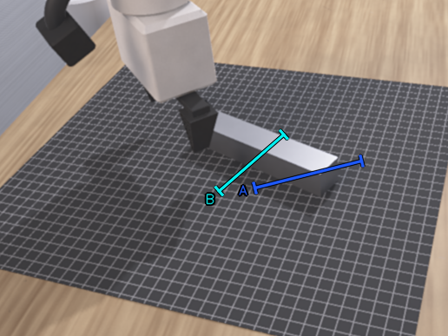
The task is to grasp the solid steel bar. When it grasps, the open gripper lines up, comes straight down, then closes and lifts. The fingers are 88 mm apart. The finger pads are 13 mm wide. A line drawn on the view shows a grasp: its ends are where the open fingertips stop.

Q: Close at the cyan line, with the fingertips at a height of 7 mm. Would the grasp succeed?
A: Yes.
